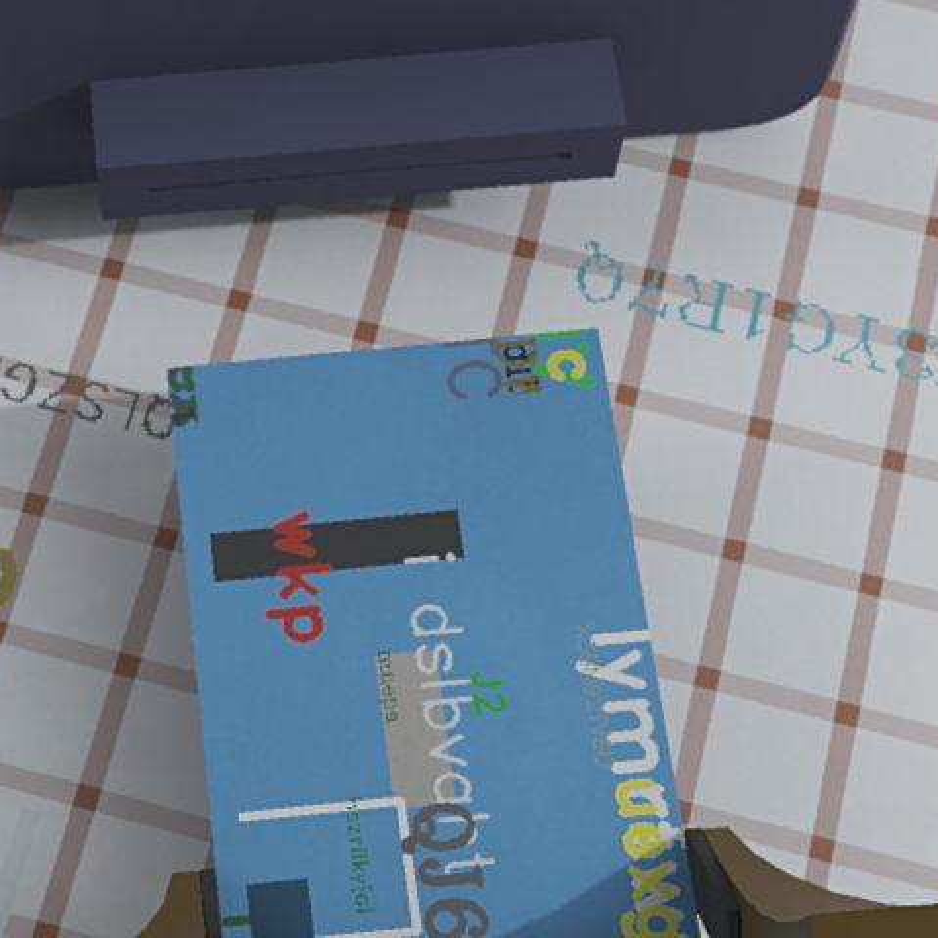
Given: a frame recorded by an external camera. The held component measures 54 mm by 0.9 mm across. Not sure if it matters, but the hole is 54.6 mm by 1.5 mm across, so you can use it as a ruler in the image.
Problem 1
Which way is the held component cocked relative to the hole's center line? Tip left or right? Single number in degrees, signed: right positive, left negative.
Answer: 0
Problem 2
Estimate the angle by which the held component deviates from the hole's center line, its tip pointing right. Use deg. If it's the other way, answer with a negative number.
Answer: 0
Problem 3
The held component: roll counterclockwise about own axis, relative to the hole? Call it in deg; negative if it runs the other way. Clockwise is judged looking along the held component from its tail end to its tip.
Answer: 0
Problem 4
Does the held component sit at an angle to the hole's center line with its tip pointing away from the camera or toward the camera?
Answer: Toward
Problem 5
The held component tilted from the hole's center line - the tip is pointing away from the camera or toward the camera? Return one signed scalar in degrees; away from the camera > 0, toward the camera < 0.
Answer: -2
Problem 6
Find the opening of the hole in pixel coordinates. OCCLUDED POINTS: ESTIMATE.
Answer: x=360, y=173
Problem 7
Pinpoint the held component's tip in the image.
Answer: x=382, y=348
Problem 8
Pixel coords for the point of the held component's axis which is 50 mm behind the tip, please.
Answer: x=435, y=740
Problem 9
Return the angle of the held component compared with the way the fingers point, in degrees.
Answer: 54°
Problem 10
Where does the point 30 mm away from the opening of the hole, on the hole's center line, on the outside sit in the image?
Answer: x=387, y=385
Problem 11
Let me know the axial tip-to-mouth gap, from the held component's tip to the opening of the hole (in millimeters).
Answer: 25 mm
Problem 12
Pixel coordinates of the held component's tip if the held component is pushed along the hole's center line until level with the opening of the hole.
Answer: x=360, y=172
